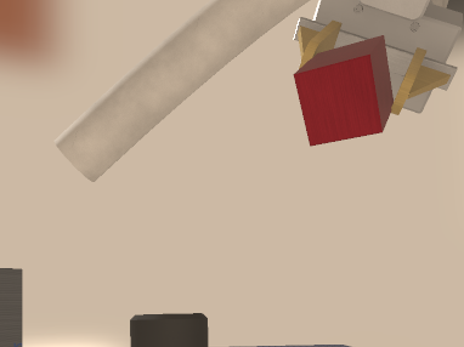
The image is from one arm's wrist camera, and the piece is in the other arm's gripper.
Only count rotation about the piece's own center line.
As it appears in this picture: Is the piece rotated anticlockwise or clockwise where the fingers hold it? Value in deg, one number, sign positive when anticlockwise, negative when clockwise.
32

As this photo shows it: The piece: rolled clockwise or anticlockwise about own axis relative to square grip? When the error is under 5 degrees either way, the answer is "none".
Anticlockwise
